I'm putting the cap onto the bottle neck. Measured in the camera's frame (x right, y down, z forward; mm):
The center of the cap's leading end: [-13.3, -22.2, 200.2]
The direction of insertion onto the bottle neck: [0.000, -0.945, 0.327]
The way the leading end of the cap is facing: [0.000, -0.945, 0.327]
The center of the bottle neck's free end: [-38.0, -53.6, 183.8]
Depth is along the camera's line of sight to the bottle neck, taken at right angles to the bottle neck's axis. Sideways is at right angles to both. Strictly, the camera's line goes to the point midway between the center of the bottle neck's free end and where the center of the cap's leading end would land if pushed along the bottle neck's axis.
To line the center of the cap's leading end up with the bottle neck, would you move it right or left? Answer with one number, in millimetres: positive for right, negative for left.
-28.2
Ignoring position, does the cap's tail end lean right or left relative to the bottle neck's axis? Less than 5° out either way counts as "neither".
neither
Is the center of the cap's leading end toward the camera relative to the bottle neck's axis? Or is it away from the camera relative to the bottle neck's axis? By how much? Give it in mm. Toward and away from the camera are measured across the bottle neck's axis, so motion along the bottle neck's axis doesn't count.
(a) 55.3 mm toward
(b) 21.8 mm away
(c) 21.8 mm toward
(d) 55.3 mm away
b
